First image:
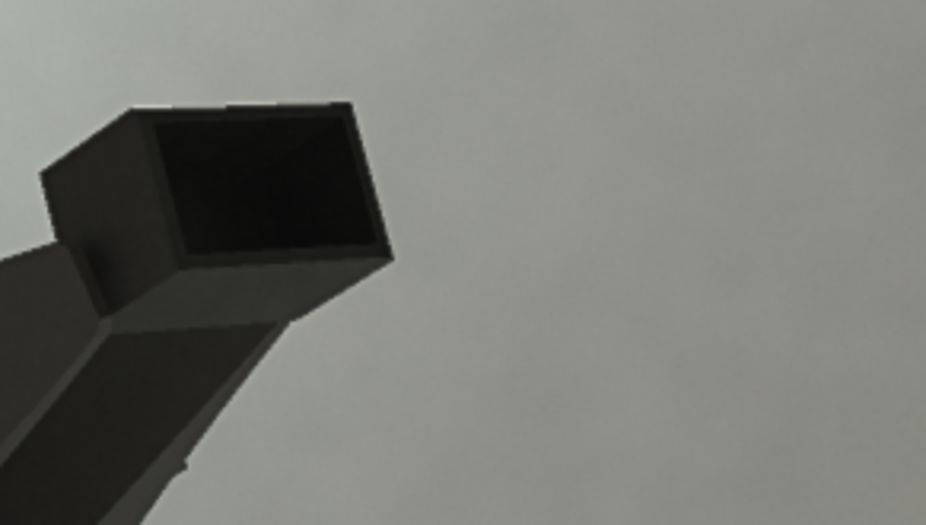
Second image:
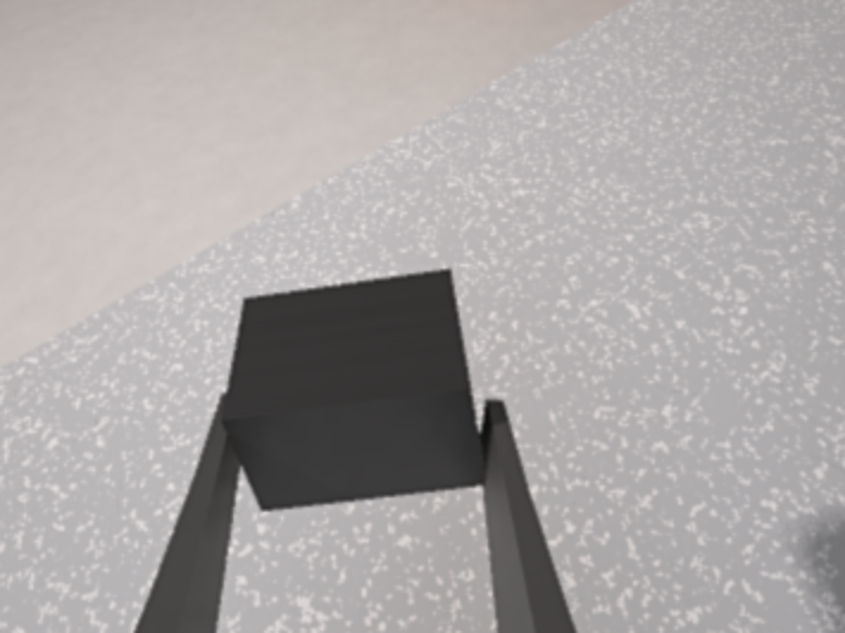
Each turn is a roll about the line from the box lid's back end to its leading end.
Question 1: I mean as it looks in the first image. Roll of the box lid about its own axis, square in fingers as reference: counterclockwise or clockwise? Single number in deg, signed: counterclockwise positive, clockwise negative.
-11

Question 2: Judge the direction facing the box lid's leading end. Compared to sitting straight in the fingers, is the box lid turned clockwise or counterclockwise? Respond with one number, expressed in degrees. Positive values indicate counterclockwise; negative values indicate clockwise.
-11

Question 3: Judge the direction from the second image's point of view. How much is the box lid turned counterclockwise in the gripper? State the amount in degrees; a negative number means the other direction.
11

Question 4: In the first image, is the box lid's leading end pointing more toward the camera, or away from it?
toward
